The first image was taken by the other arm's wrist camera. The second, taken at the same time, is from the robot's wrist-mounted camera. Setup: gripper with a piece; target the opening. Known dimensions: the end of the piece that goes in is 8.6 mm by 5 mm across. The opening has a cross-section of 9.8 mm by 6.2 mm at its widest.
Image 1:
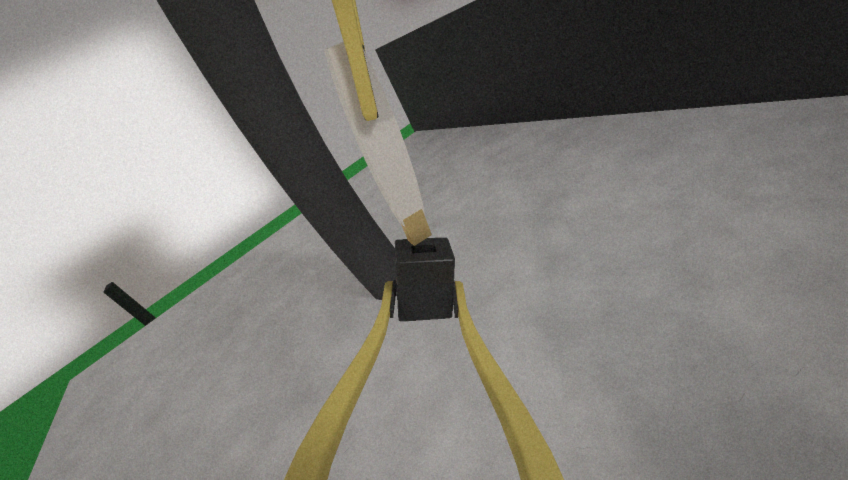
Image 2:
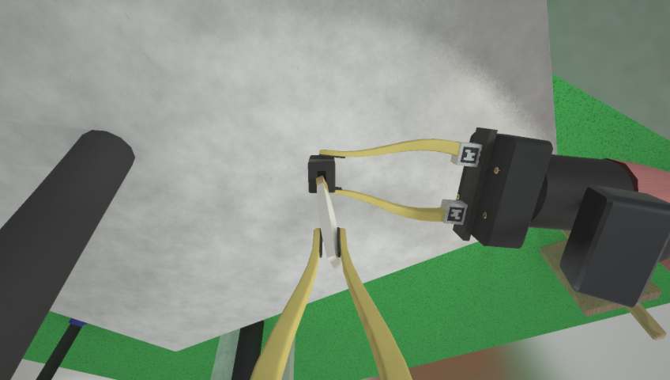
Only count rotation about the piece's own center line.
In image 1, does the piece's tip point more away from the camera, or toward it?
Away

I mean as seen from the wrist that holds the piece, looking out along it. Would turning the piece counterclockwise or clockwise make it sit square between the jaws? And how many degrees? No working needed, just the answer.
22° clockwise

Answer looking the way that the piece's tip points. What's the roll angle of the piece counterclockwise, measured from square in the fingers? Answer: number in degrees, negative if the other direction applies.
22

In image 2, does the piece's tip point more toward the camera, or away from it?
Away

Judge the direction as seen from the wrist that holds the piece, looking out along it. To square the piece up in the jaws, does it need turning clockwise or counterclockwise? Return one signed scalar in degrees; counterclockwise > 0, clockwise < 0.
-22
